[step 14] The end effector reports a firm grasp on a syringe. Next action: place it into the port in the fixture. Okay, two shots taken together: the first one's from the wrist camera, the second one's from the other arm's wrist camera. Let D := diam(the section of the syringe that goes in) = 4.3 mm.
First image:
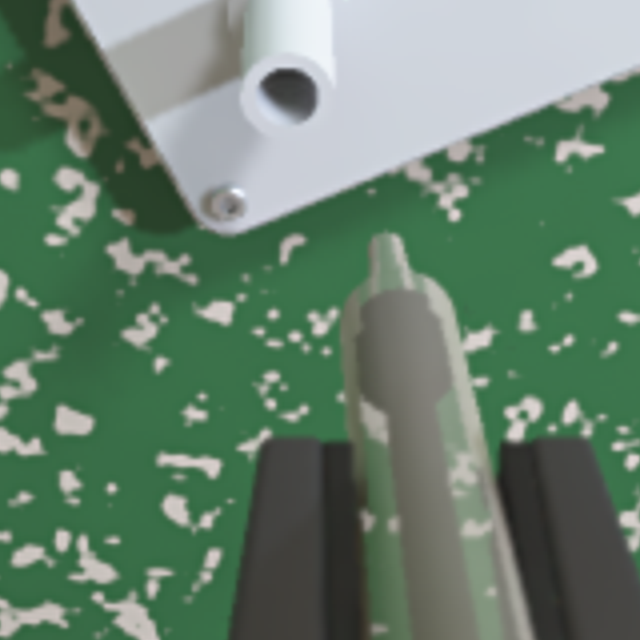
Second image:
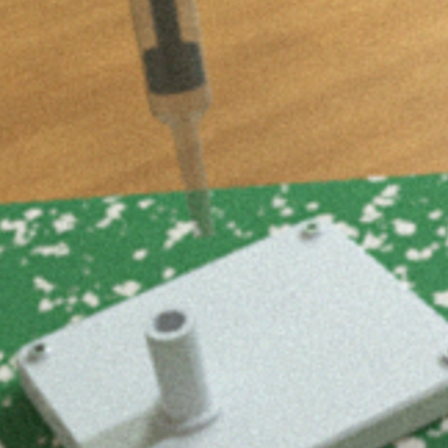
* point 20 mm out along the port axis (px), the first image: [286, 192]
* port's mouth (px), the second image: [169, 321]
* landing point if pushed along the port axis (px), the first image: [378, 143]

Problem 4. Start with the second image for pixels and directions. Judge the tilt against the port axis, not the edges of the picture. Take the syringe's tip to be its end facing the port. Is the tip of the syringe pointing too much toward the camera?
Yes
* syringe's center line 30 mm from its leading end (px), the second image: [172, 58]
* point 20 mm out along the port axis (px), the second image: [148, 232]

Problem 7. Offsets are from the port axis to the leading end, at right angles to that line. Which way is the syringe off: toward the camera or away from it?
Toward the camera, 6.3 mm.

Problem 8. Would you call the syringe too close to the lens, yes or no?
Yes

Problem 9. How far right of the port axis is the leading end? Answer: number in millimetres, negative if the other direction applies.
9.4

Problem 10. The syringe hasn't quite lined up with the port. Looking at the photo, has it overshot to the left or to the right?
It has overshot to the right.
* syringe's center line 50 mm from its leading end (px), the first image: [417, 455]
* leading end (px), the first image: [385, 249]
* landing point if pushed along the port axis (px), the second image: [223, 331]
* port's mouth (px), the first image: [287, 97]
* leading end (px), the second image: [204, 234]
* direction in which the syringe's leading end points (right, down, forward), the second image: [0.13, 0.85, 0.51]
